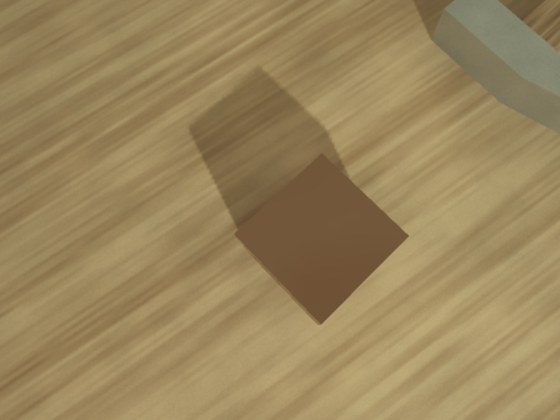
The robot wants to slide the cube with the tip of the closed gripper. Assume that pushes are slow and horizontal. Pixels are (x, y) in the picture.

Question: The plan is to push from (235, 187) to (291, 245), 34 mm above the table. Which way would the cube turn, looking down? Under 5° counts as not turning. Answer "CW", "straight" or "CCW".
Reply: CCW
